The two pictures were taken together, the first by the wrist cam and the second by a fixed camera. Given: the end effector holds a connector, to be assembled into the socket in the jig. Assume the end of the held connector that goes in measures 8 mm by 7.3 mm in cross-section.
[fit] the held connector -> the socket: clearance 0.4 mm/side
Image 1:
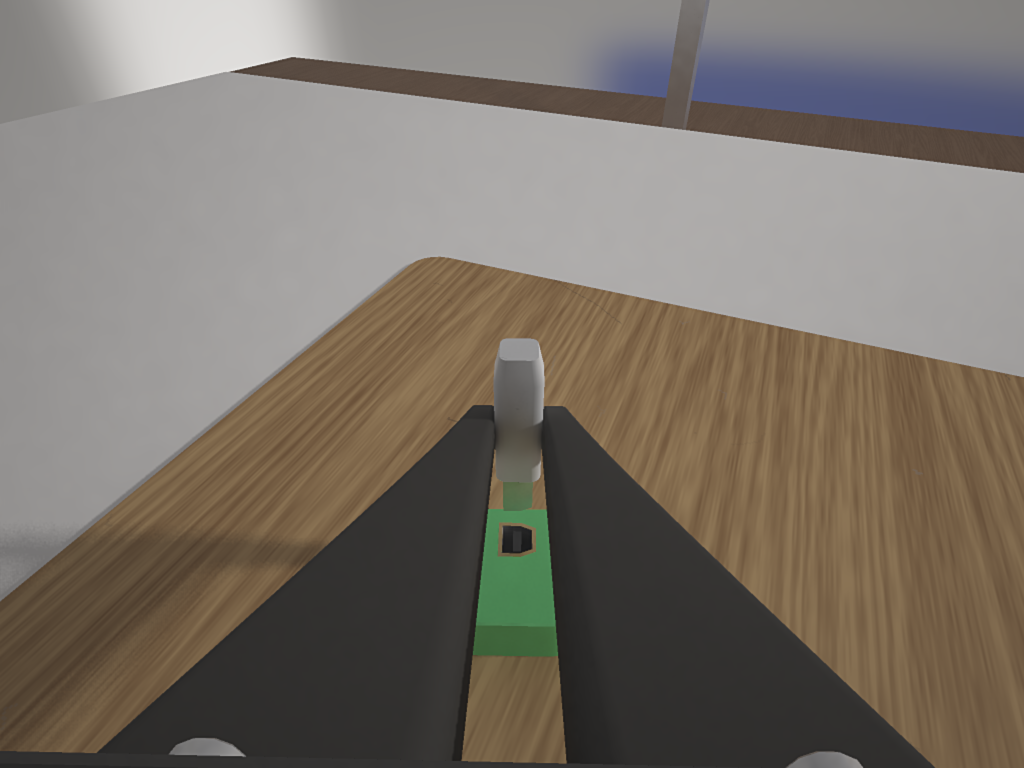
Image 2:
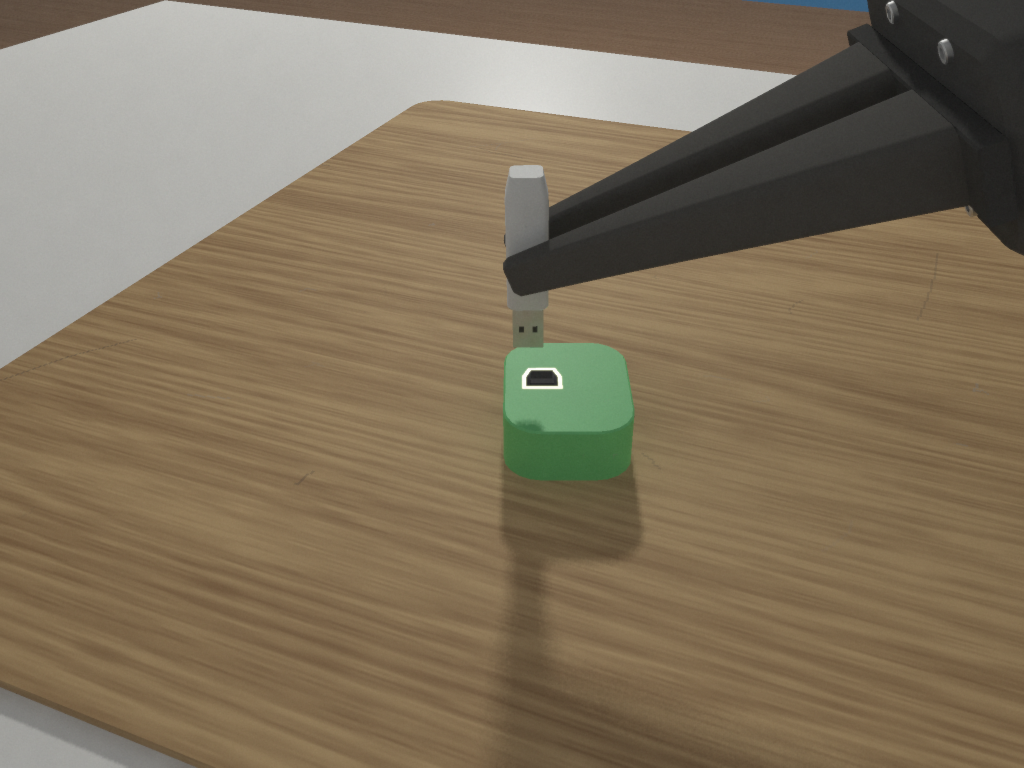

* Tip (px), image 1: [517, 499]
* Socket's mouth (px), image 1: [517, 539]
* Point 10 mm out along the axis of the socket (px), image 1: [517, 515]
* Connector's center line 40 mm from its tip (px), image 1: [519, 376]
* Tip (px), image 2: [528, 340]
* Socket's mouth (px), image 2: [542, 378]
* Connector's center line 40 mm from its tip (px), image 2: [526, 199]
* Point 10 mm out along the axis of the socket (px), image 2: [542, 347]
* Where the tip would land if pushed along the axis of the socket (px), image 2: [528, 378]
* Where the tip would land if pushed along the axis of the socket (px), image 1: [517, 527]
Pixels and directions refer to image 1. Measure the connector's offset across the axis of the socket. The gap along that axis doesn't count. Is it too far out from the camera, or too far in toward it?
Too far out from the camera, 3.8 mm.
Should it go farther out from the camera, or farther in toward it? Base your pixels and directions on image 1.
Farther in toward the camera, 3.8 mm.
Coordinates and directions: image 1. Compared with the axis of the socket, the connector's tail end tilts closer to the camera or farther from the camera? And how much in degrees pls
Farther, 0.8°
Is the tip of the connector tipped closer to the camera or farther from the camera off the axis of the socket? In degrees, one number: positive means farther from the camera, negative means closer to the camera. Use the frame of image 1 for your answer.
-0.8
